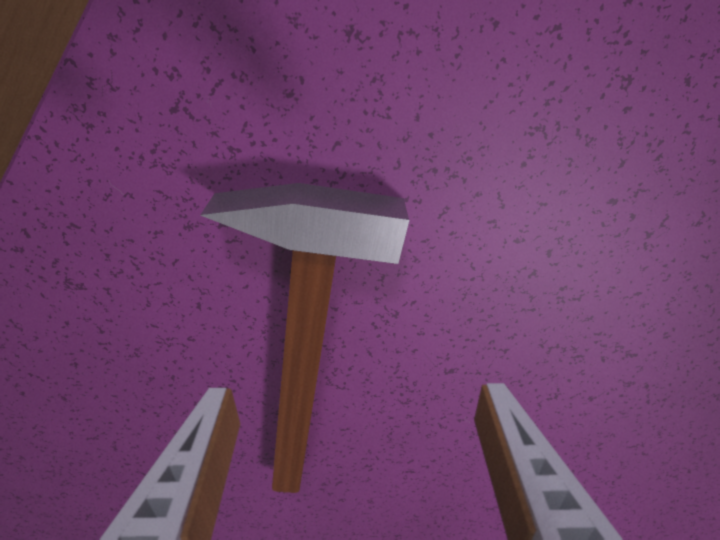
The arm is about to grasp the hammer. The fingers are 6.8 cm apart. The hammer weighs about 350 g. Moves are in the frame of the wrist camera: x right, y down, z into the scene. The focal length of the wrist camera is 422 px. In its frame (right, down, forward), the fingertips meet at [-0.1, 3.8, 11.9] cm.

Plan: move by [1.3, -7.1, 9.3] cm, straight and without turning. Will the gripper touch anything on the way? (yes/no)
yes

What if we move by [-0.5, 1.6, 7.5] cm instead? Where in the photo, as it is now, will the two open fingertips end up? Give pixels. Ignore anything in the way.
[273, 388] and [421, 385]

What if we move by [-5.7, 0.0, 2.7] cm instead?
[94, 380] and [292, 377]

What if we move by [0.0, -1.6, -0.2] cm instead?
[234, 349] and [479, 345]

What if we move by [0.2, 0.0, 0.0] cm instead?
[242, 405] and [483, 401]

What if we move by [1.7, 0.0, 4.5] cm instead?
[315, 368] and [489, 366]

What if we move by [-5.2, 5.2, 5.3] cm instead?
[145, 493] and [312, 490]

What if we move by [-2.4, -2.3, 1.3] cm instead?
[173, 318] and [390, 315]

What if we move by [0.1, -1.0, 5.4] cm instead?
[277, 339] and [443, 336]
